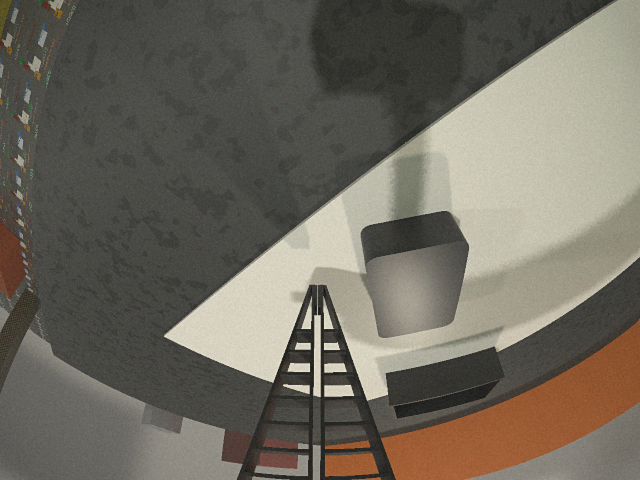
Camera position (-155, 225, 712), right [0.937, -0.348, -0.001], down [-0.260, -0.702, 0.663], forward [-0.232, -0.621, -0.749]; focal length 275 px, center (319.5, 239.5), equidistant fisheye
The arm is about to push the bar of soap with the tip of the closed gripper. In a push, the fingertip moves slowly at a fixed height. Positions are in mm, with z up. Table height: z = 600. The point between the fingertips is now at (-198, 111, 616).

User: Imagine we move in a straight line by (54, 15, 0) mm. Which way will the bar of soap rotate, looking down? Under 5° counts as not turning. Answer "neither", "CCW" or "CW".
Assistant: CW
